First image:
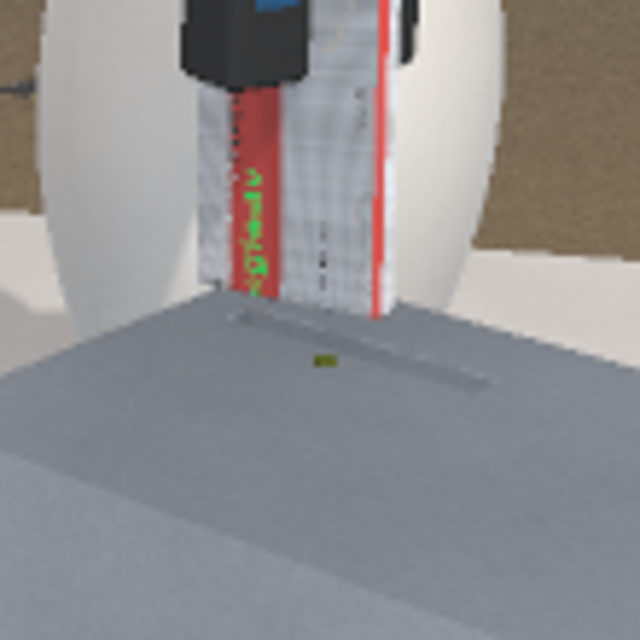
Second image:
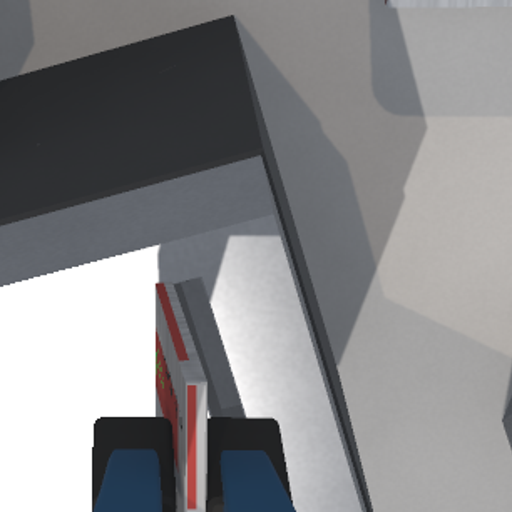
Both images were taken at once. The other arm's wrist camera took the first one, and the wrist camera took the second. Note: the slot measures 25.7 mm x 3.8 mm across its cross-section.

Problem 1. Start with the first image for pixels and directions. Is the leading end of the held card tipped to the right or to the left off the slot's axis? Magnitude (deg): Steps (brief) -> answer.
Leading end at [290, 299]
10 mm back along its center line: [292, 180]
If it were straight, that would be at [298, 184]
The difference has a component of 7.0 px to the left
At about 12.08 px/mm, that's 7.0 / 12.08 = 0.6 mm
Its back end leans asin(0.6 / 10) = 3° that way, so its leading end points to the right
Final answer: 3 deg right

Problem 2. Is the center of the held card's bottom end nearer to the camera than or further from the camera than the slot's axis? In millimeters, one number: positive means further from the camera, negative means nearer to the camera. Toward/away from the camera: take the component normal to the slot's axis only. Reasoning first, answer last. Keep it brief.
The first image: leading end at [290, 299], slot at [358, 347]
The second image: leading end at [163, 381], slot at [214, 374]
Let g be the gap along the axis, d the offset away from the first image's camera, and s the offset to the right in the first image
s ≈ -6.1 mm
In the first image it looks 3.7 mm out along the axis: 0.93 g + 0.36 d + 0.01 s = 3.7
In the second image it looks 0.2 mm out along the axis: 0.52 g - 0.6 d + 0.61 s = 0.2
Solving: g = 4.9 mm, d = -2.3 mm
Final answer: -2.3

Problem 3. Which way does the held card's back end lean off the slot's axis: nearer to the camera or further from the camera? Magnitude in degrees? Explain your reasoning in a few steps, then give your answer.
If it were straight, the held card would be seen about 70° from end-on
It's seen about 81° from end-on
Its back end leans 81 - 70 = 11° further from the camera, so its leading end points nearer to the camera
Final answer: 11 deg further

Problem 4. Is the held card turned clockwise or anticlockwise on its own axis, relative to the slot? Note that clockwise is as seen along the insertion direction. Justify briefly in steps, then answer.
Across its leading end, its midline runs from [280, 301] to [300, 298]
Matched to the slot, that would run from [282, 301] to [297, 298]
So it's rolled about 17° clockwise
Final answer: clockwise
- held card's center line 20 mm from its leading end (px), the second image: [182, 451]
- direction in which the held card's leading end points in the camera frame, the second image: [-0.05, -0.14, 0.99]
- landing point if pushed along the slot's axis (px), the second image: [162, 359]
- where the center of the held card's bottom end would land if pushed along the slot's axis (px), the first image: [286, 353]

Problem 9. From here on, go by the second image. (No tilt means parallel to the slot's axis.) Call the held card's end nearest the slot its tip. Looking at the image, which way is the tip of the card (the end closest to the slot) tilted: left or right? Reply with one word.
left

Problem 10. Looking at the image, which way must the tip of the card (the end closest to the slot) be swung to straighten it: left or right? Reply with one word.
right
